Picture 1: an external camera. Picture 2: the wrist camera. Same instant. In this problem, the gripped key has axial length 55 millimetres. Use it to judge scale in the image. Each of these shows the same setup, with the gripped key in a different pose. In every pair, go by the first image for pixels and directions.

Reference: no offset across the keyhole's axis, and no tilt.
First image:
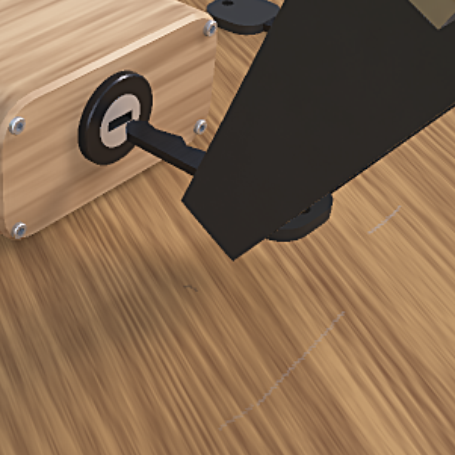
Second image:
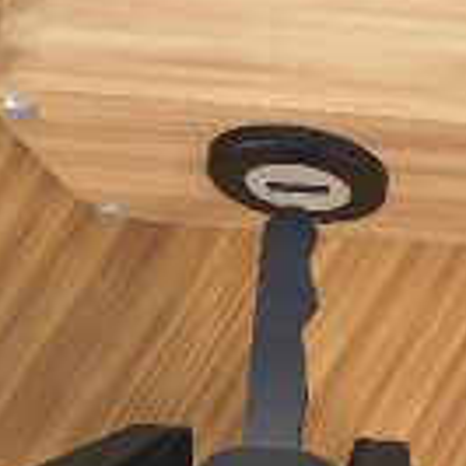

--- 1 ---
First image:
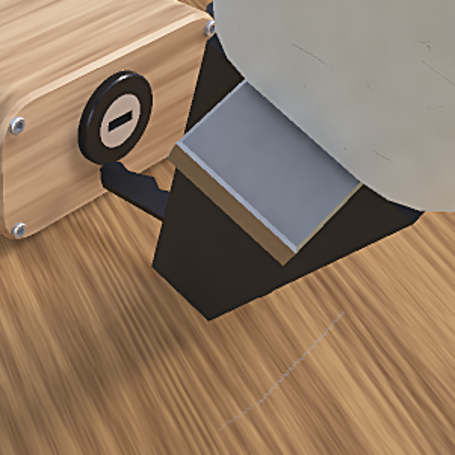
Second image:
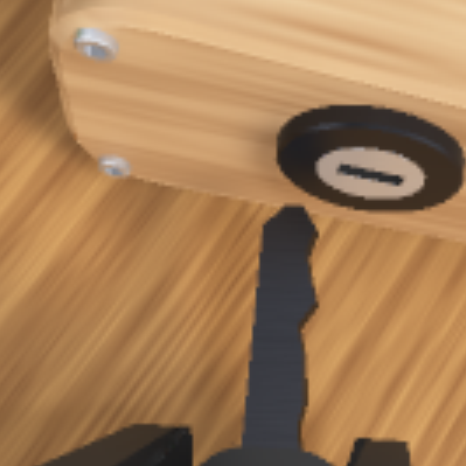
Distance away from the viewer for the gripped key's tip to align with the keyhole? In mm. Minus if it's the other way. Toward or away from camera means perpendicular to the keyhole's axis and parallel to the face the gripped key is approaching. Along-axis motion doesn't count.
0
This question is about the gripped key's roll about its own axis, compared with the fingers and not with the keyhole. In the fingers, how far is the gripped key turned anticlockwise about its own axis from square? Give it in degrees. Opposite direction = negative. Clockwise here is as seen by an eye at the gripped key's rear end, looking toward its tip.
5
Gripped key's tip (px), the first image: (104, 168)
